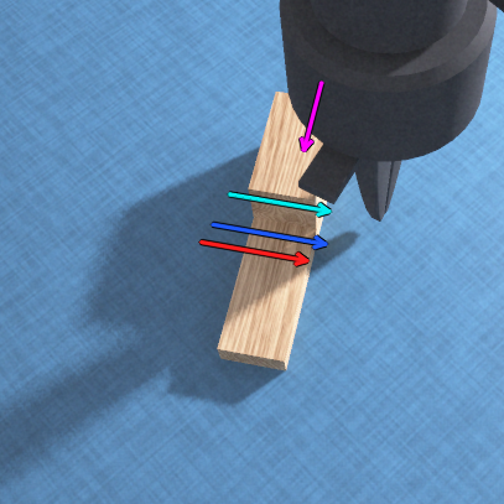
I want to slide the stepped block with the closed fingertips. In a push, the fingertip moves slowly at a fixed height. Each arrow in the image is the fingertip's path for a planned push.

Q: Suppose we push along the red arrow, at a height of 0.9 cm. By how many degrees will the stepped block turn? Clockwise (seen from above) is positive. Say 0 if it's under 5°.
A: -32
